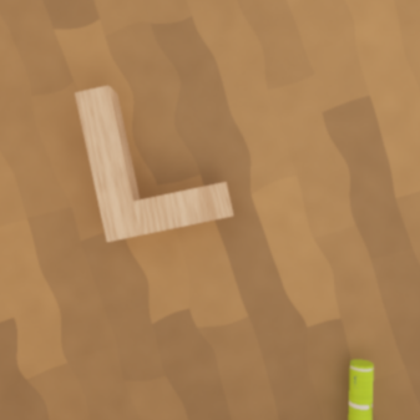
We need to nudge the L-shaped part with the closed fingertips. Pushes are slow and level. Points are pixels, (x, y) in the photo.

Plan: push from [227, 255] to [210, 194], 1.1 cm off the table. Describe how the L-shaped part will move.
It slides, and turns counterclockwise by about 15° (seen from above).
